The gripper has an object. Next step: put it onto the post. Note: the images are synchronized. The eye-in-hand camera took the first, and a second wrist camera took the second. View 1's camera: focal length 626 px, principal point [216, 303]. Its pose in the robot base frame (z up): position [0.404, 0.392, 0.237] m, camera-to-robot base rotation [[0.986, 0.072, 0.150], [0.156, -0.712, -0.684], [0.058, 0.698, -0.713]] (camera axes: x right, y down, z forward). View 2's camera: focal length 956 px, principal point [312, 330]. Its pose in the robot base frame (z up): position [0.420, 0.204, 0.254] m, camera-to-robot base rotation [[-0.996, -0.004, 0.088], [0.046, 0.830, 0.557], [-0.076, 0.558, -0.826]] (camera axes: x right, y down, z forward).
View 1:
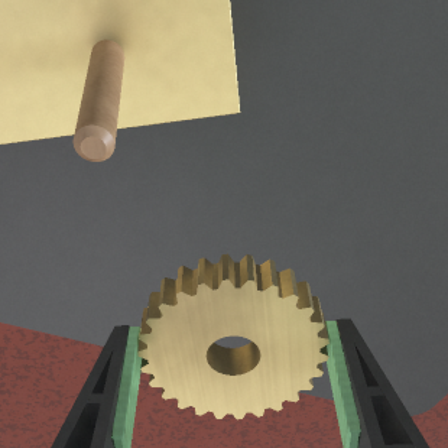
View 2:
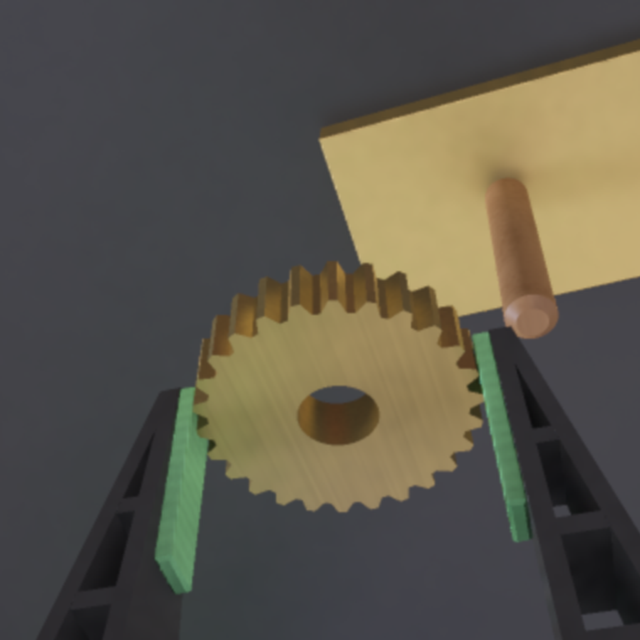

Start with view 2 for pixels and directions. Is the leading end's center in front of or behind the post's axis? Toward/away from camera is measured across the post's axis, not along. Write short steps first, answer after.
View 2: leading end at [337, 374], post at [532, 322]
View 1: leading end at [232, 329], post at [93, 148]
Let g be the gap along the axis, d the offset away from view 2's camera, and s the offset to the right in view 2
s ≈ -33.5 mm
In view 2 it looks 1.9 mm out along the axis: 0.56 g + 0.82 d + 0.13 s = 1.9
In view 1 it looks 33.5 mm out along the axis: 0.52 g - 0.84 d + 0.17 s = 33.5
Solving: g = 41.7 mm, d = -20.8 mm
So: in front
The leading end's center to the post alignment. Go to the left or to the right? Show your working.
Leading end at [337, 374], post at [532, 322]
Gap along the axis ≈ 41.8 mm
Pushed straight on, it lands at [349, 241]
Its miss has a component of 177.0 px to the left
Scale that way ≈ 5.29 px/mm
Offset = 177.0 / 5.29 = 33.5 mm
So: right
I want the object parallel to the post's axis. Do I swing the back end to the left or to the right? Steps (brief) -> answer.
Leading end at [337, 374]
10 mm back along its center line: [338, 421]
If it were straight, that would be at [333, 416]
The difference has a component of 4.4 px to the right
At about 6.96 px/mm, that's 4.4 / 6.96 = 0.6 mm
Its back end leans asin(0.6 / 10) = 3° that way, so its leading end points to the left
So: left
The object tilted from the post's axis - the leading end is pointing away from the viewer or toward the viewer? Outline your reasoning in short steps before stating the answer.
Leading end at [337, 374]
10 mm back along its center line: [338, 421]
If it were straight, that would be at [333, 416]
The difference has a component of 5.1 px away from the viewer
At about 5.5 px/mm, that's 5.1 / 5.5 = 0.9 mm
Its back end leans asin(0.9 / 10) = 5° that way, so its leading end points toward the viewer
So: toward
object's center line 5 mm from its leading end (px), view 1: [233, 343]
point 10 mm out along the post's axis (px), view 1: [90, 170]
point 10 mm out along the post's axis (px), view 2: [538, 352]
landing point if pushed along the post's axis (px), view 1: [221, 219]
